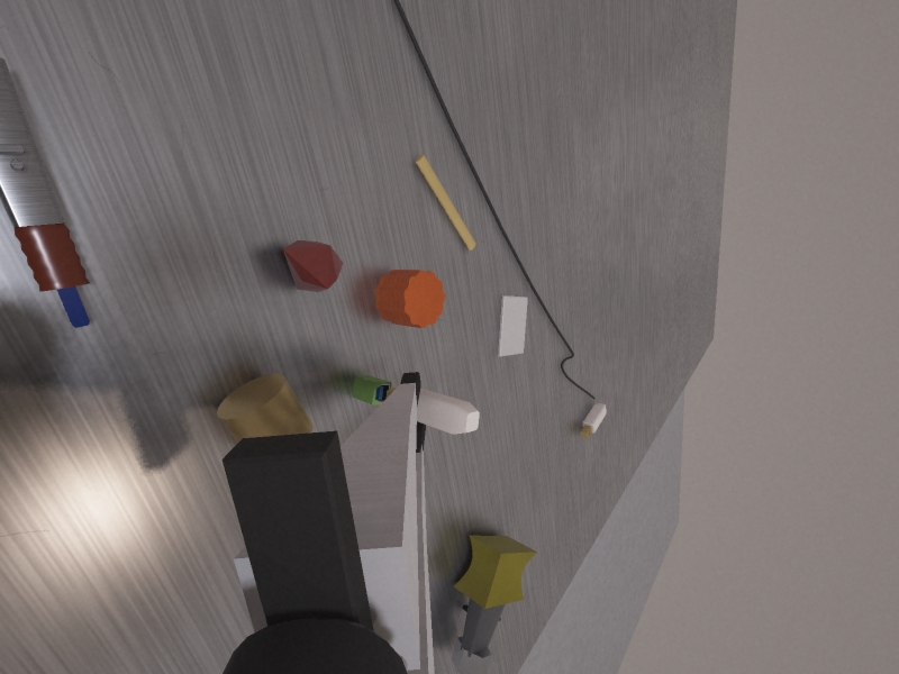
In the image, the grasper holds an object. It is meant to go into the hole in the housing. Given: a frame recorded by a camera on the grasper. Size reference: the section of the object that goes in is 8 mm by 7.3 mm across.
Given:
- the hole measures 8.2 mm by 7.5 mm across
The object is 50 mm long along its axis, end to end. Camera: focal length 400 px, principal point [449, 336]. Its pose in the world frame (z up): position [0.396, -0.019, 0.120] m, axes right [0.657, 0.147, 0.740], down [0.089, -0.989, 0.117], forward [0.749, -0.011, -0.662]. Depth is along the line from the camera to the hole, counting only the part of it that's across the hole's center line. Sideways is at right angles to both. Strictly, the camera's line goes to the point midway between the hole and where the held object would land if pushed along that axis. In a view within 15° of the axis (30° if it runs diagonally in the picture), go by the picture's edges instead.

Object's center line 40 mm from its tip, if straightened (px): [452, 415]
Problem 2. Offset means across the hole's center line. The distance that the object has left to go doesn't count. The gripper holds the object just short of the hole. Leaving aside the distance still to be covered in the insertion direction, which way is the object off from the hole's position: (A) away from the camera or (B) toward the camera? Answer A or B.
A
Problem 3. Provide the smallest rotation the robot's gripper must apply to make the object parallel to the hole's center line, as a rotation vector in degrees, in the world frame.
[0, -2, 0]
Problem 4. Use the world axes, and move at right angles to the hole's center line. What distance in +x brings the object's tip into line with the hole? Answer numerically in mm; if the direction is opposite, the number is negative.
-1.9
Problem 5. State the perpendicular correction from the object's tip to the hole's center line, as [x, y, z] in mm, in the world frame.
[-1.9, 0.1, 0.0]
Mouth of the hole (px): [382, 393]
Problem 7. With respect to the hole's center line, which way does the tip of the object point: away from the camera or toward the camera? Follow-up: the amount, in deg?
Toward, 2.3°
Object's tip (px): [391, 395]
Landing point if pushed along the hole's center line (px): [385, 393]
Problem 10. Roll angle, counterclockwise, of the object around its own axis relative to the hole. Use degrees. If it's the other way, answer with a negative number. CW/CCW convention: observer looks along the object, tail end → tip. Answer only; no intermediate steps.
4.9
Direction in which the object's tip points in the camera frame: [-0.77, -0.13, 0.63]
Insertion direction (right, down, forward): [-0.74, -0.12, 0.66]
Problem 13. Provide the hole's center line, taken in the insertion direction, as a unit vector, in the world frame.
[0.00, 0.00, -1.00]
